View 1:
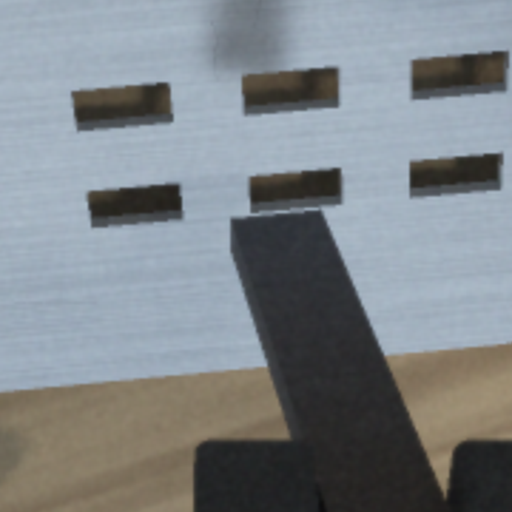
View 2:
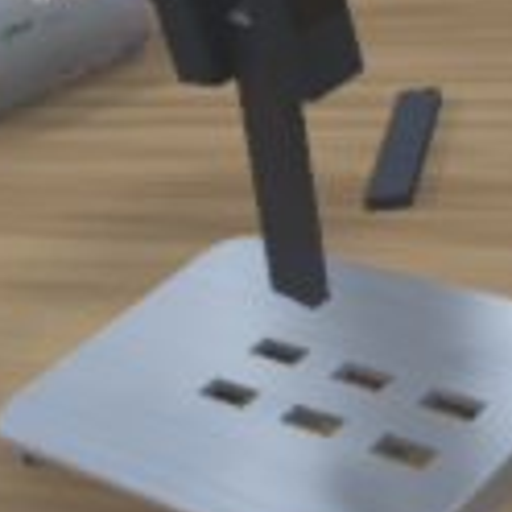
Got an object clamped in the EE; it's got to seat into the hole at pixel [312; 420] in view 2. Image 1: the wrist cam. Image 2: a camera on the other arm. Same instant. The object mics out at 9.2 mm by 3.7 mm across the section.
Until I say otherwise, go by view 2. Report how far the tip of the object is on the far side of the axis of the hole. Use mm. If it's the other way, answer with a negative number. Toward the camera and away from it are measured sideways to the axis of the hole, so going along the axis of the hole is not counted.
7.6
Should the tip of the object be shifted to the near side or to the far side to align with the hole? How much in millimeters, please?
7.6 mm to the near side
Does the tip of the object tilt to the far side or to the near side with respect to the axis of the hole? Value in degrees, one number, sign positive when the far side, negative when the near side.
5
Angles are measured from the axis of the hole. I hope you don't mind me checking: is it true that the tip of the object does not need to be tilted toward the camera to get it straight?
No
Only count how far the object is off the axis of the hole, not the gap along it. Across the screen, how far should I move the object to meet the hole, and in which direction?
3.0 mm to the left
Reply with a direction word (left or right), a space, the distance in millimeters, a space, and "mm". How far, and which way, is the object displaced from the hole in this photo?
right 3.0 mm
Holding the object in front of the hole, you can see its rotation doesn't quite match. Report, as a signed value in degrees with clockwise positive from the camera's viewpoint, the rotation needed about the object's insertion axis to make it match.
-4 degrees
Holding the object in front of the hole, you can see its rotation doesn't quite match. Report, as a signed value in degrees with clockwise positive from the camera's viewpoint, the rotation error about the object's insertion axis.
+4 degrees
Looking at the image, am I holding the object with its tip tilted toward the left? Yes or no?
Yes
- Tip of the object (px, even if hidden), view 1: (274, 227)
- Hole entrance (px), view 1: (295, 190)
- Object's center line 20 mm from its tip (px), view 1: (319, 347)
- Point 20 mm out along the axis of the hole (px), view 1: (316, 295)
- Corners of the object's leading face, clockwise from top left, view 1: (233, 219), (316, 211), (315, 234), (233, 242)
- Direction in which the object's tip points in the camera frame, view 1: [-0.18, -0.60, 0.78]
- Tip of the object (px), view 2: (300, 296)
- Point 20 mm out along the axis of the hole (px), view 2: (285, 314)
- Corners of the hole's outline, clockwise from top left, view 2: (277, 420), (297, 403), (348, 420), (328, 438)
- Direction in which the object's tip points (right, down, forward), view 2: [0.11, 0.78, 0.62]
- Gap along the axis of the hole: 17.8 mm
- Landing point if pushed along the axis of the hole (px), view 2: (324, 389)
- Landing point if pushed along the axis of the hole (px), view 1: (259, 137)
